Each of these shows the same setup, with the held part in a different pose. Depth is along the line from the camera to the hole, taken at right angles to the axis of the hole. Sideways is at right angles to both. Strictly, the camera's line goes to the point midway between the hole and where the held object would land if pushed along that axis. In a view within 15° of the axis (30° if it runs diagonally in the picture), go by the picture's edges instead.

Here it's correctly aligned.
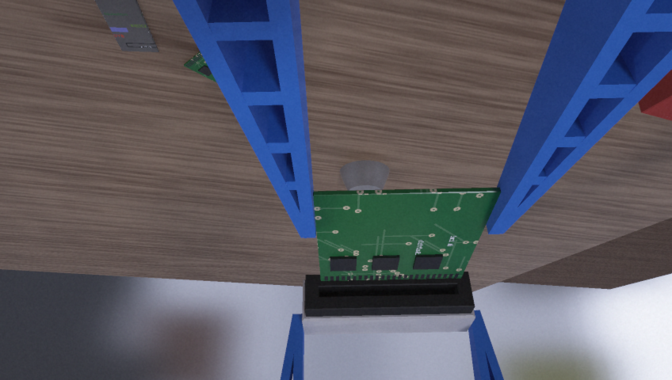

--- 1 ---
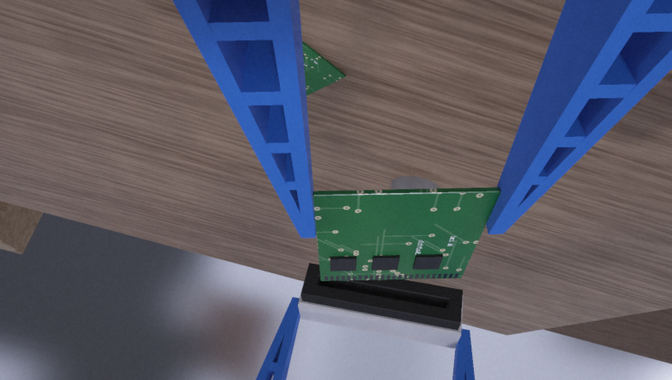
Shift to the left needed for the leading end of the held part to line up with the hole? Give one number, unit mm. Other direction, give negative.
+3
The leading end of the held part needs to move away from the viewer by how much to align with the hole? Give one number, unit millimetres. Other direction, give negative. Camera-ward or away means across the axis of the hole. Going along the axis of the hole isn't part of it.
+4
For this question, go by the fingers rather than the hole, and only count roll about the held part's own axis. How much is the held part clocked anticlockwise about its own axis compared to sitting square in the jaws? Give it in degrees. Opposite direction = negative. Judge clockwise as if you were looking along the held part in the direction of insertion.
0
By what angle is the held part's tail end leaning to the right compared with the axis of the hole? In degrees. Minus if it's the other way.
+1
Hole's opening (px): (381, 291)
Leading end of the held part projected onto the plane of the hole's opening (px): (387, 301)

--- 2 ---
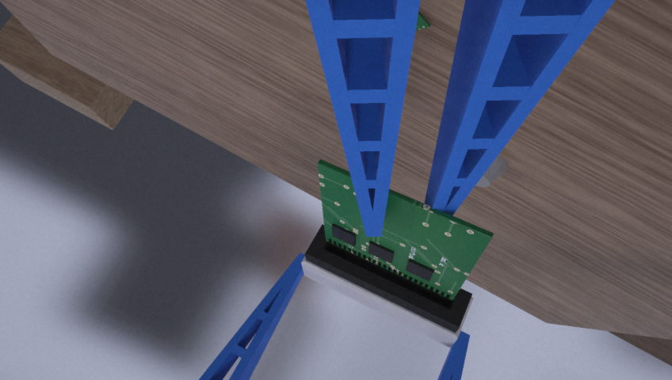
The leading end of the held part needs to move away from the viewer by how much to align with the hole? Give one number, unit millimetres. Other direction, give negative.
+1
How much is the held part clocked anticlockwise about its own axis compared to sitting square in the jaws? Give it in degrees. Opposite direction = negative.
-28
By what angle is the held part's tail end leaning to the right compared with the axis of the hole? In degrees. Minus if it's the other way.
0
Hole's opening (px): (386, 273)
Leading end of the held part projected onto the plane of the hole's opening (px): (386, 274)

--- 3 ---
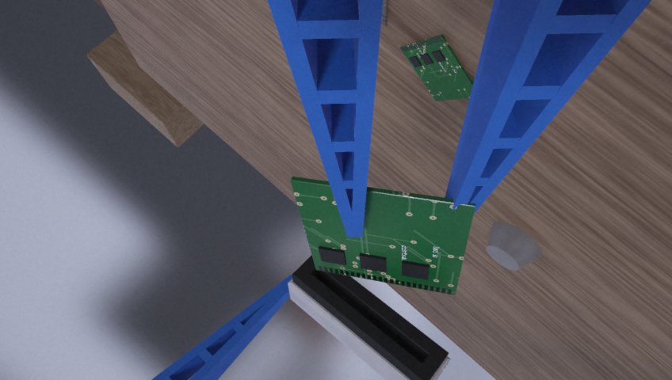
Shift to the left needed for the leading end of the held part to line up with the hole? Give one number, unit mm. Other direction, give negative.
+4
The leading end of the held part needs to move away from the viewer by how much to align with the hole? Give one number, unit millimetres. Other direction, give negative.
-8
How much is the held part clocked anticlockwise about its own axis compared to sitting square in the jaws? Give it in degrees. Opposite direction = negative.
-15
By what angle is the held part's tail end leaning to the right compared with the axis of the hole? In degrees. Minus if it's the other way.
-6
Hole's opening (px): (366, 311)
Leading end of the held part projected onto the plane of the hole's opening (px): (381, 294)

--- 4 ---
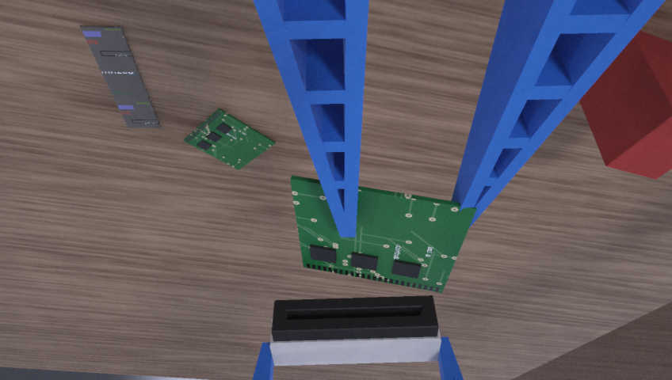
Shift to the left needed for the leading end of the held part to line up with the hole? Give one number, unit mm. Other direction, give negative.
+7
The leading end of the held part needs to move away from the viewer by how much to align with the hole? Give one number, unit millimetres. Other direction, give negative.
-1
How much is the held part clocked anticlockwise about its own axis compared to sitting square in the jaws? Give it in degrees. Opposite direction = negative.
-13
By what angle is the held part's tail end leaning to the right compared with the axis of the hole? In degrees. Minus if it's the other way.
+2
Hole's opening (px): (354, 312)
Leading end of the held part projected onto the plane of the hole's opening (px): (371, 310)

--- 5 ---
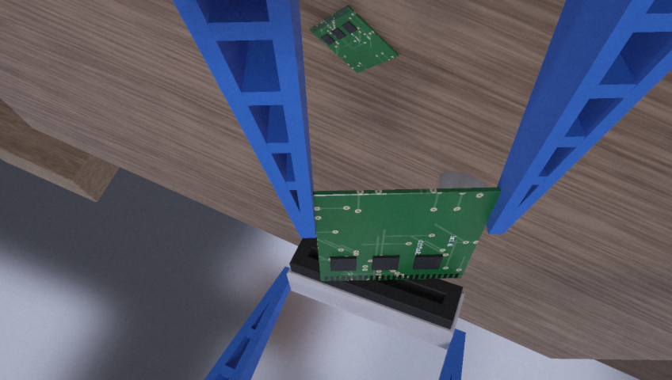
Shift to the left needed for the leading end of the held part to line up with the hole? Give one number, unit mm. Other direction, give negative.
+6
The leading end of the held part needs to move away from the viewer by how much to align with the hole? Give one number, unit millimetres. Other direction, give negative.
+2
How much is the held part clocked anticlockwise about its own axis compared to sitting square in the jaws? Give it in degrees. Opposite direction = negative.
0
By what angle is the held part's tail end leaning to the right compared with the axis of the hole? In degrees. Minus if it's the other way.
+2
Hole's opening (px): (374, 274)
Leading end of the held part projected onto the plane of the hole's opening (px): (390, 281)

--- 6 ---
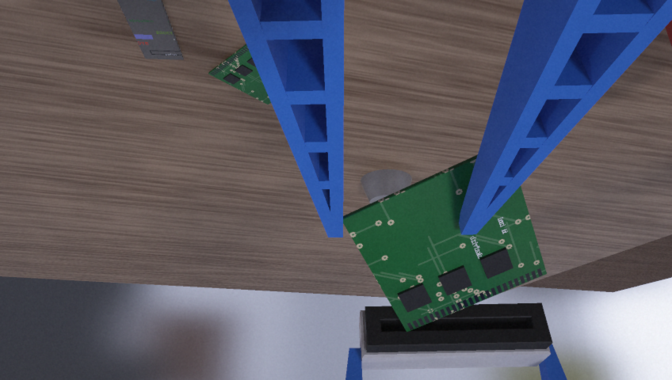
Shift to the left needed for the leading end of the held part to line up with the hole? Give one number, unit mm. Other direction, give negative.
+2
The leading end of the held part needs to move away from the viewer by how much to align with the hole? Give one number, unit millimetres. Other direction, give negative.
-6
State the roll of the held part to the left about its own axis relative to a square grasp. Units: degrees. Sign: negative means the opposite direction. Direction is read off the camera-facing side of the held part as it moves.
-7
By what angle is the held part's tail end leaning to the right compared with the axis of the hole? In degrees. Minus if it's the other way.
-31
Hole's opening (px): (456, 323)
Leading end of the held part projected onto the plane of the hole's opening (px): (469, 311)

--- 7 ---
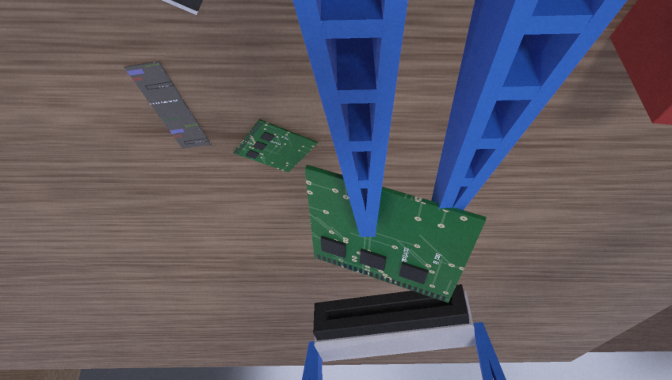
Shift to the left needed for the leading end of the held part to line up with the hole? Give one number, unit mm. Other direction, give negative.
+1
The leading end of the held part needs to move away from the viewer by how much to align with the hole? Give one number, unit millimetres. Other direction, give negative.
+6
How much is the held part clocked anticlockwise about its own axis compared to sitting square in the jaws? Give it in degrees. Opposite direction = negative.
-22
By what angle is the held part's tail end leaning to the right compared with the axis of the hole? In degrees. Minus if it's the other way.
+10
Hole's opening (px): (387, 308)
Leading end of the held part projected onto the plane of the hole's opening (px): (392, 320)
